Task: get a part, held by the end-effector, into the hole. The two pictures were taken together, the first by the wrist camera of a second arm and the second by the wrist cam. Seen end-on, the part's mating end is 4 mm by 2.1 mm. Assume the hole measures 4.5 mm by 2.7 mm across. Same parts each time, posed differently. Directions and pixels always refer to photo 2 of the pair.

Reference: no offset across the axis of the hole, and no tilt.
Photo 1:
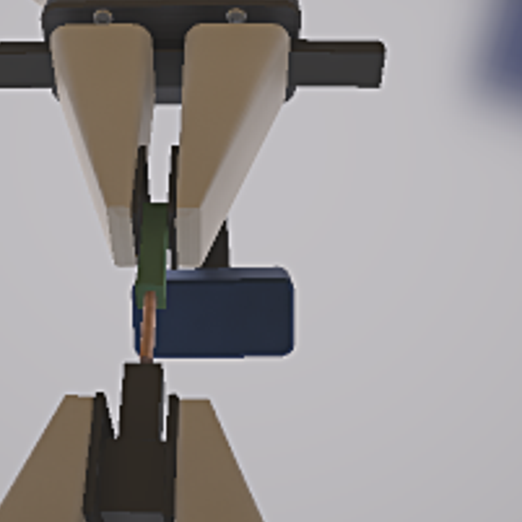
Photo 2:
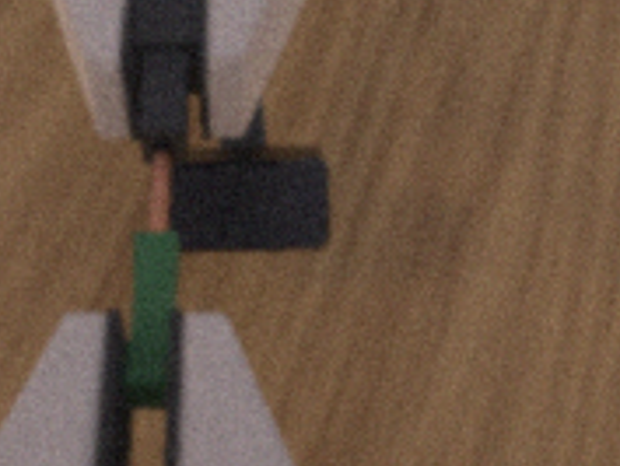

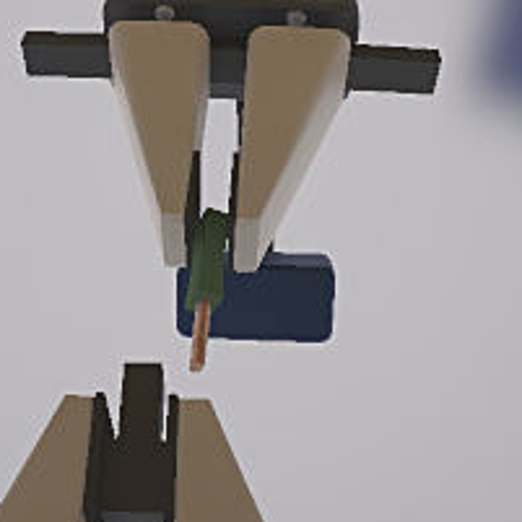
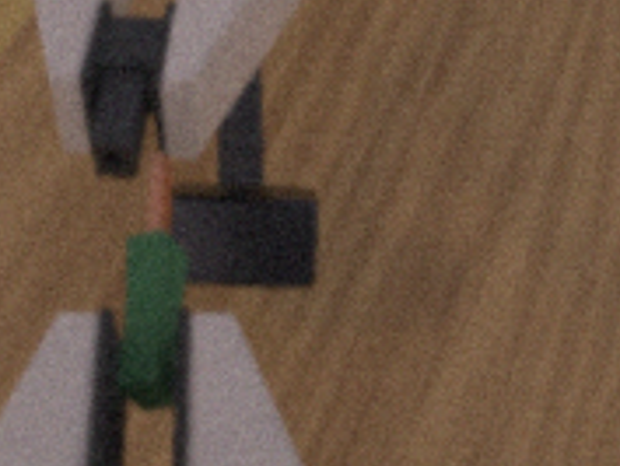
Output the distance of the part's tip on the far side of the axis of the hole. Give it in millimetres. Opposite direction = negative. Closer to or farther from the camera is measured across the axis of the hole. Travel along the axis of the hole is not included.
-8
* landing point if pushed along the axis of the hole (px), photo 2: [167, 131]

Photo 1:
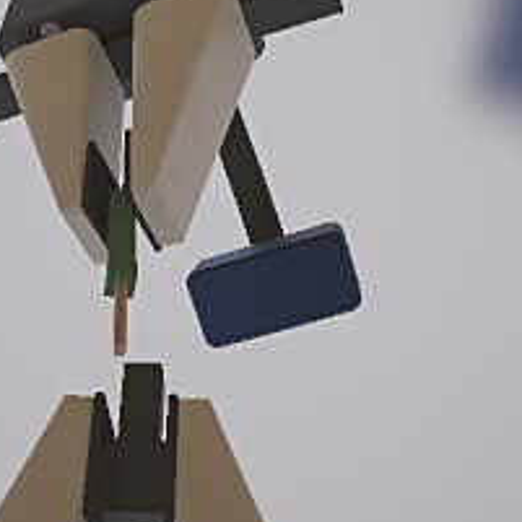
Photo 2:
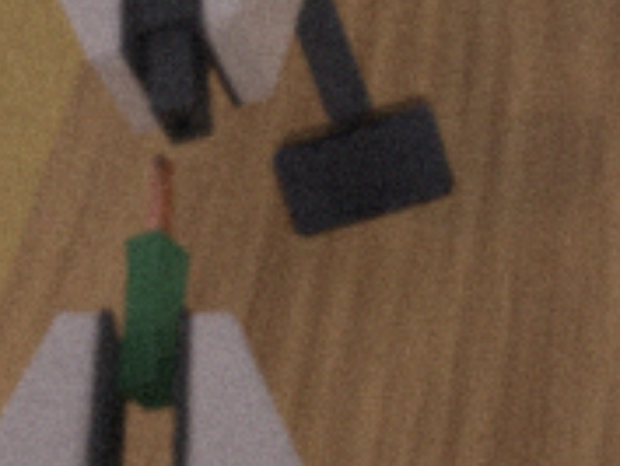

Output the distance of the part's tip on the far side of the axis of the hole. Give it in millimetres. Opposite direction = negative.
4
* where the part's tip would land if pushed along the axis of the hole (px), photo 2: [162, 147]

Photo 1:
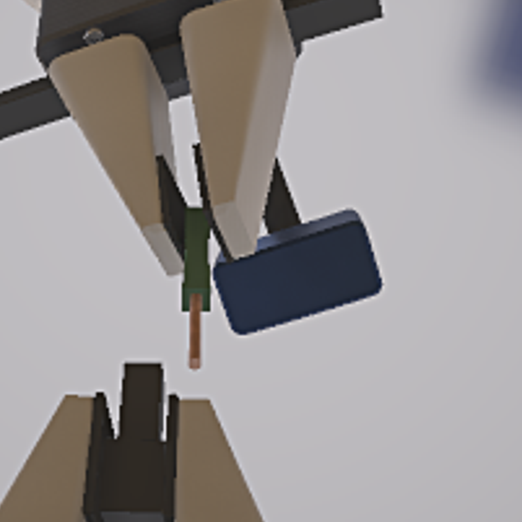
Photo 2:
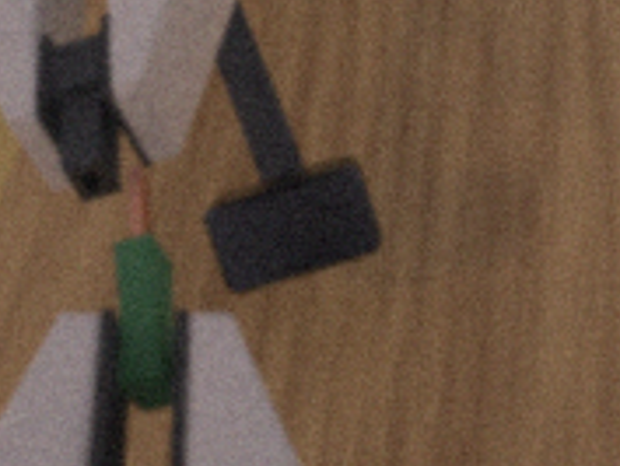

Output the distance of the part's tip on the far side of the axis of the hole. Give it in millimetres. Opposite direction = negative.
-5
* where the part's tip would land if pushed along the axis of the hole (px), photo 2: [137, 156]

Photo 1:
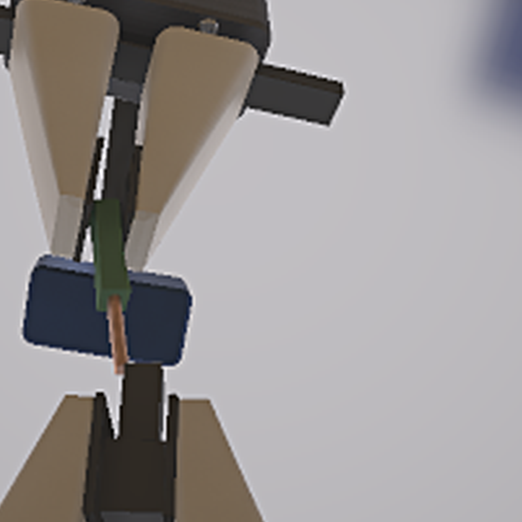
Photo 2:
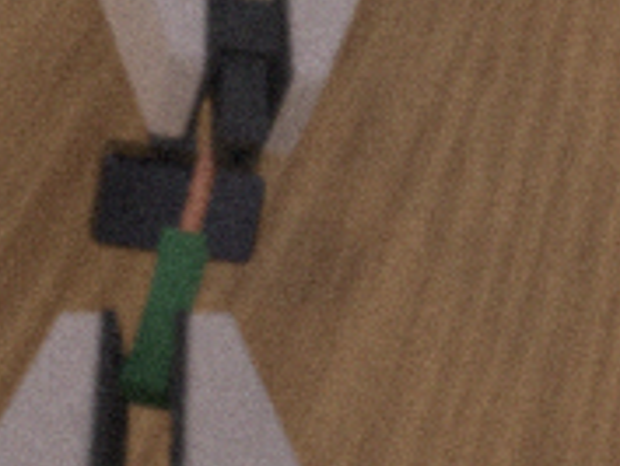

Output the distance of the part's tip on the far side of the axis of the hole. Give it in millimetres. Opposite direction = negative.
-1
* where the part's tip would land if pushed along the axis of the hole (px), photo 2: [209, 154]
